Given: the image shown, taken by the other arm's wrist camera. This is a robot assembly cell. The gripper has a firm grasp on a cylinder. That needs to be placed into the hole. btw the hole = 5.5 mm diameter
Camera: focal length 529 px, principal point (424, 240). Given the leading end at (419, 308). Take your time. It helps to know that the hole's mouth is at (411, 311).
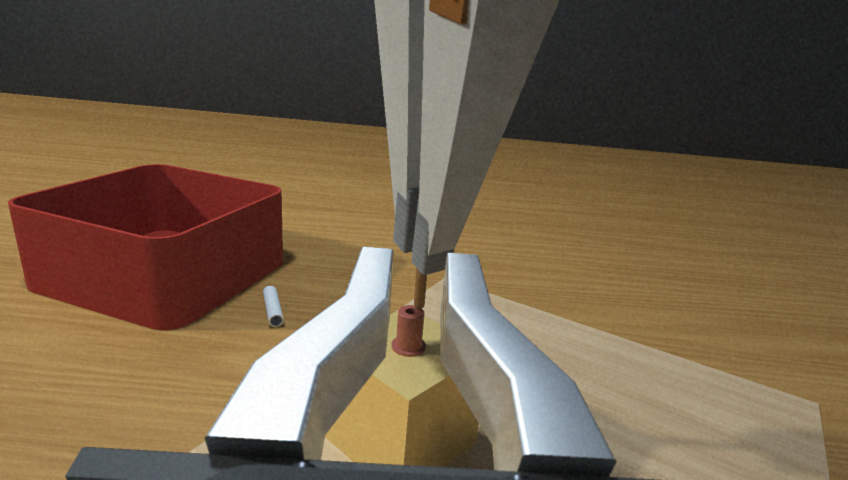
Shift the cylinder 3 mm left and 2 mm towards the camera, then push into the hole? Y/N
No. Swing the cylinder's upper end 12° away from the camera, pivoting on its leading end. Then make that move, and push it straight in.
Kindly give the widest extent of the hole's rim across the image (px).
12 px
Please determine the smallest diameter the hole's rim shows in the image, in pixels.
6 px
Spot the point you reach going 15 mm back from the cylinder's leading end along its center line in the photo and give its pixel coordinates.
(420, 281)
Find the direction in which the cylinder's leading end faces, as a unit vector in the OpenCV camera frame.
[-0.06, 0.83, 0.55]
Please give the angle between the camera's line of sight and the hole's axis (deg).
60°
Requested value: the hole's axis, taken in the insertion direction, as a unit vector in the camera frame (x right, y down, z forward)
[-0.08, 0.93, 0.37]
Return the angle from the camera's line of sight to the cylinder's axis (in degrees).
49°
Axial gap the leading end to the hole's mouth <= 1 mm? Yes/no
Yes
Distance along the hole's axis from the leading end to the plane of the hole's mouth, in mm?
1 mm
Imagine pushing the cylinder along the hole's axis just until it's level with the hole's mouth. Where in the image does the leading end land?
(418, 309)
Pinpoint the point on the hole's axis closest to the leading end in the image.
(411, 309)
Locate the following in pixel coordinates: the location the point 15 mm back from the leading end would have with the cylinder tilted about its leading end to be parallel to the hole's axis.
(421, 278)
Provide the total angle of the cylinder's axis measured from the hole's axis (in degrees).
12°
